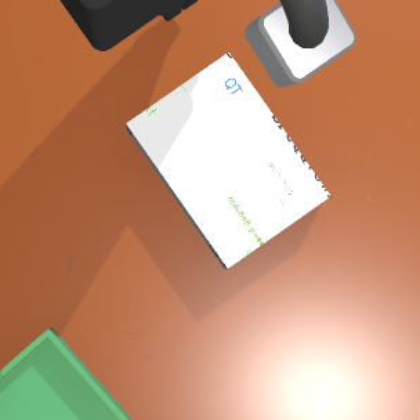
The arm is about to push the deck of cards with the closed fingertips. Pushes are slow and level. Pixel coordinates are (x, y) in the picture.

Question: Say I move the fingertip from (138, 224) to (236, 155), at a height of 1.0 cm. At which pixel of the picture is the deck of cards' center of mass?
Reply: (226, 162)

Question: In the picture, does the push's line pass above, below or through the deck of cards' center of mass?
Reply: Through it

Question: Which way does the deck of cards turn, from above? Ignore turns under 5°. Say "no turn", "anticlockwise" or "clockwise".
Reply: no turn
